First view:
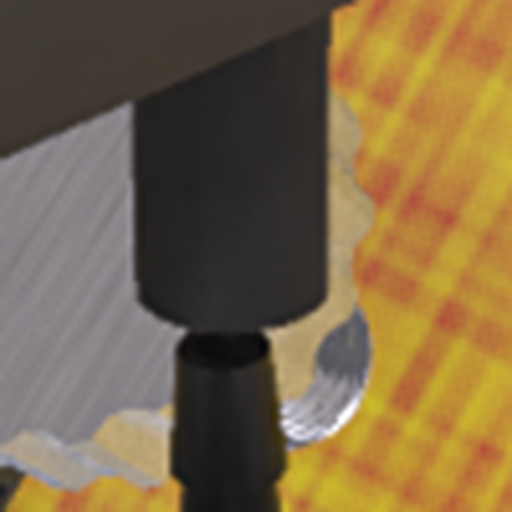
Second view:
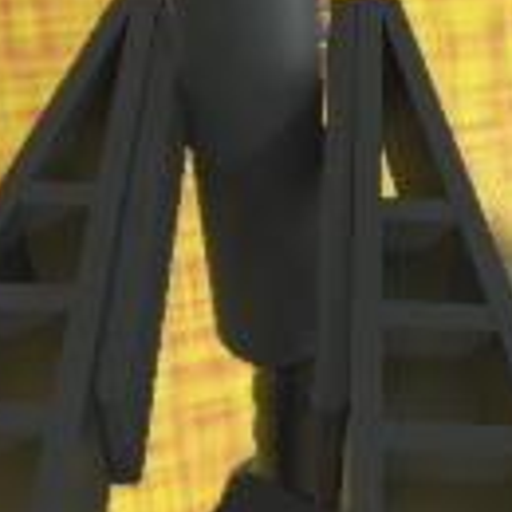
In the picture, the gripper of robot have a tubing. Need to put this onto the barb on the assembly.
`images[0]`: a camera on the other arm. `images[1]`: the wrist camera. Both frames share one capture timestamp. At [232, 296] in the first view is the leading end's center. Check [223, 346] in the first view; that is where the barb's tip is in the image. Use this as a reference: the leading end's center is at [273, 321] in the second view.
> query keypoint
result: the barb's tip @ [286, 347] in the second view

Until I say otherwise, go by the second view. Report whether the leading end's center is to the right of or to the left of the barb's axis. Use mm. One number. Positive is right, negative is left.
-1
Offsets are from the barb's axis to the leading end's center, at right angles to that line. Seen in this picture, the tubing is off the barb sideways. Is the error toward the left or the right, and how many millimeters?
Toward the left, 1 mm
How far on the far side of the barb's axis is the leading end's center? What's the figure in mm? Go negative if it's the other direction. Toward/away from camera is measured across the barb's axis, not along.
1
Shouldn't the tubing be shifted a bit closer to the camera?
Yes
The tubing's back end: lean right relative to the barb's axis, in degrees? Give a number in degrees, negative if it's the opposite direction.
-3
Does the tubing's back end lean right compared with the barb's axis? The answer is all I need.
No
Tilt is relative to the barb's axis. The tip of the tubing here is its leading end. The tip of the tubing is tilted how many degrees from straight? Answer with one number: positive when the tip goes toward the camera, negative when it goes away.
+4°
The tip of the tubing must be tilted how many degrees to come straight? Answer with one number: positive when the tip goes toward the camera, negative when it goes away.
-4°
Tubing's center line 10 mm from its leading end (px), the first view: [230, 84]
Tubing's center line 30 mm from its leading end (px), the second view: [245, 15]
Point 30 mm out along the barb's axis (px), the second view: [290, 72]
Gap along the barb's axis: 2 mm
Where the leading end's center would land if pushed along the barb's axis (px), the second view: [273, 334]
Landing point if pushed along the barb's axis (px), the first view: [233, 330]
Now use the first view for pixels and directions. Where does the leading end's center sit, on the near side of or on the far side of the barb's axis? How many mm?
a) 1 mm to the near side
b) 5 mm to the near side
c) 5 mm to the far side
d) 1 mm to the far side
d
